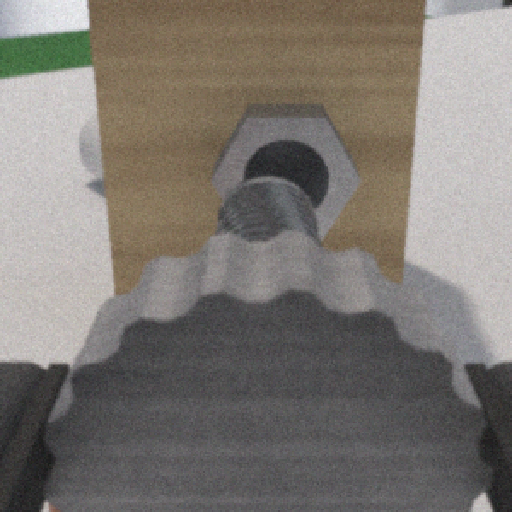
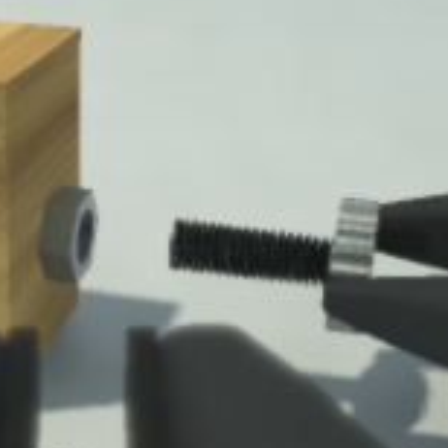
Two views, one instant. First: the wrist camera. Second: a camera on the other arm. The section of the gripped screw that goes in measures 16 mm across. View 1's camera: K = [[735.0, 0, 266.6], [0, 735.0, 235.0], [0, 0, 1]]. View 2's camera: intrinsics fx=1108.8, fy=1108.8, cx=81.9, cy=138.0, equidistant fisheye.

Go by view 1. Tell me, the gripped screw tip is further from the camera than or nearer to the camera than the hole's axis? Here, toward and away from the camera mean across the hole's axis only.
nearer
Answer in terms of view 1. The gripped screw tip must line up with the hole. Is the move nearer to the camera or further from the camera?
further
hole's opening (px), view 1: (286, 181)
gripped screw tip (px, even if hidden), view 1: (267, 221)
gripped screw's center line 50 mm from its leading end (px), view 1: (267, 425)
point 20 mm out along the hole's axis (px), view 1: (288, 221)
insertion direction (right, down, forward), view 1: [0.00, -0.41, 0.91]
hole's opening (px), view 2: (85, 236)
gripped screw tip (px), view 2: (173, 243)
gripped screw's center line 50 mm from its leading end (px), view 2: (343, 264)
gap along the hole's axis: 28.3 mm
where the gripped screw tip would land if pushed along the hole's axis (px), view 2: (81, 231)
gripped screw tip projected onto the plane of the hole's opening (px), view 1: (267, 164)
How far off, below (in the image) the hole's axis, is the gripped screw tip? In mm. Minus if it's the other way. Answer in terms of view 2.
-1.6
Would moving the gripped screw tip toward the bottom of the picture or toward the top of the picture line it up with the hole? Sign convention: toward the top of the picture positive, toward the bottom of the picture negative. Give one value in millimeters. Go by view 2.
-1.6
